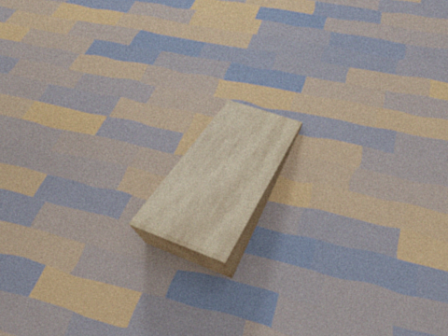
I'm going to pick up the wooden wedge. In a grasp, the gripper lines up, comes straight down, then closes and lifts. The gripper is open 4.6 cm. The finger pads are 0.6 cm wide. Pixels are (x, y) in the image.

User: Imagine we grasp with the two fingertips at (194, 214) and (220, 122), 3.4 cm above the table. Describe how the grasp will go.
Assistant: The fingers miss it, and close on air.
